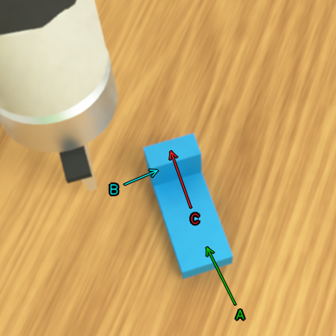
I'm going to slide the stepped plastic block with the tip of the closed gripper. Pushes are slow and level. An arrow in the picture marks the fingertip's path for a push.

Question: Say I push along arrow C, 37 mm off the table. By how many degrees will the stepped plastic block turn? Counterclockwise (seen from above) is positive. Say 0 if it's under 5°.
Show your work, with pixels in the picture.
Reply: The push goes from (190, 207) to (171, 151).
In the picture, it goes mostly up.
The center of mass is at (184, 199). Projected to the push's height, it's at (183, 187).
The push's line passes through the center of mass.
Pushing up, through the center of mass, slides it with almost no turn.
Answer: 0
